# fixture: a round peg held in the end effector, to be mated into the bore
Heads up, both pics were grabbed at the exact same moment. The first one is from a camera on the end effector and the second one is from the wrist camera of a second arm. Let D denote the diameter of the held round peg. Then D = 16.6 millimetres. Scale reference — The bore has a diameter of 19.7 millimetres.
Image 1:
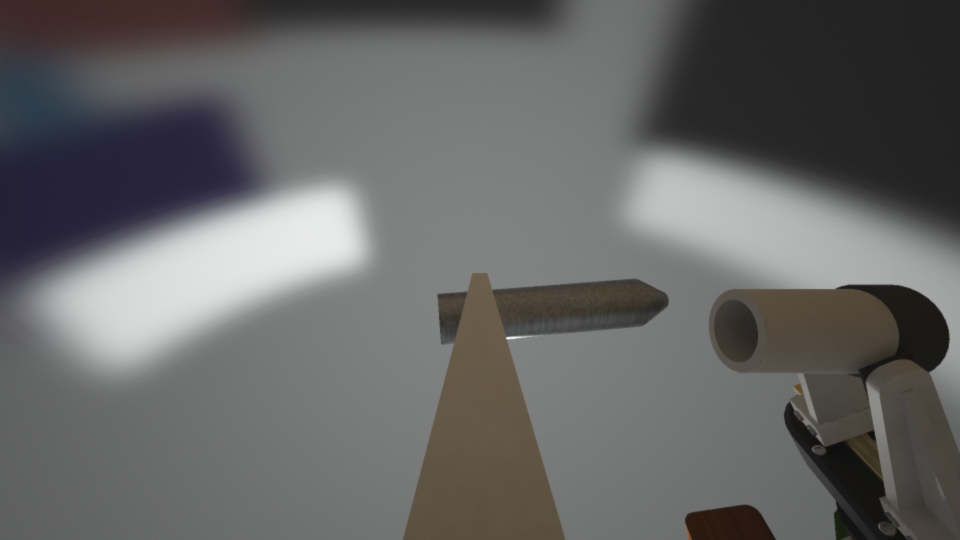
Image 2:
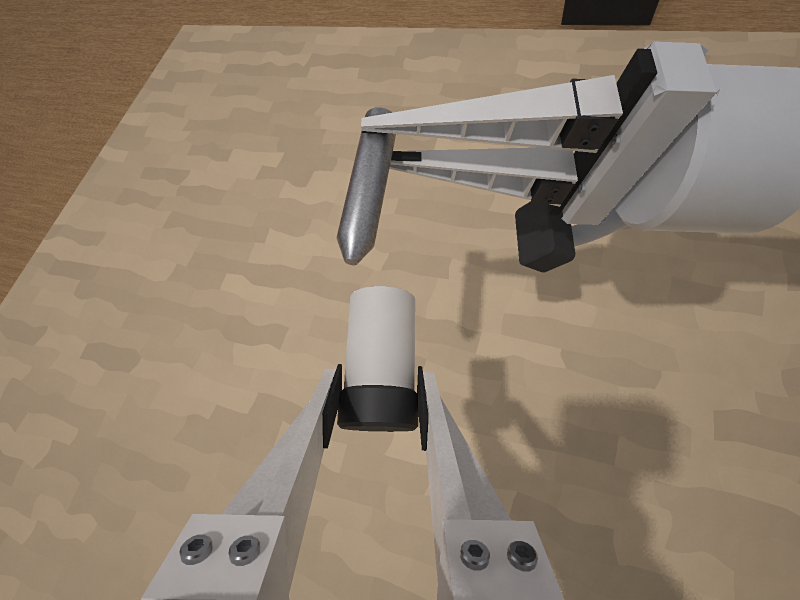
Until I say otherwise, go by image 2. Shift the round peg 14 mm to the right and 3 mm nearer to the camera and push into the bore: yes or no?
No. Swing the round peg's back end 7.3° to the left, pivoting on its tip. Then make that move, and push it straight in.
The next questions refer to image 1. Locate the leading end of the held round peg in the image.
(663, 300)
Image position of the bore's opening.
(734, 330)
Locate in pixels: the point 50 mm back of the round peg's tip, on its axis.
(522, 312)
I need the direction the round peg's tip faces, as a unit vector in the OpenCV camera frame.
[0.99, -0.07, 0.11]
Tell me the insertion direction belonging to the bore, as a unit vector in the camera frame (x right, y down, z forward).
[1.00, 0.00, 0.00]
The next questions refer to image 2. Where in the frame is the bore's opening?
(382, 298)
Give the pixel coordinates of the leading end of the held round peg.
(351, 262)
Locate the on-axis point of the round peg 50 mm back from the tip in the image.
(371, 166)
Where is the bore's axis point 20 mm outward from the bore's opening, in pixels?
(384, 254)
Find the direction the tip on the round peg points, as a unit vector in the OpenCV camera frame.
[-0.15, 0.92, -0.35]
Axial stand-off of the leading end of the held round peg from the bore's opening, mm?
17 mm
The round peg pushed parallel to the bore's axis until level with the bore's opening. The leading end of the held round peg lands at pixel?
(348, 299)
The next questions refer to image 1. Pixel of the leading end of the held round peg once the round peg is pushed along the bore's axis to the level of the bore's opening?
(711, 300)
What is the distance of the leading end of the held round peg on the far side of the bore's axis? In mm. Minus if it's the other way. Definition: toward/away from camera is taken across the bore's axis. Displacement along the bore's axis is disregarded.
10
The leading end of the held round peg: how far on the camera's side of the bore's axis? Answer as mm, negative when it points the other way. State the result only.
-10
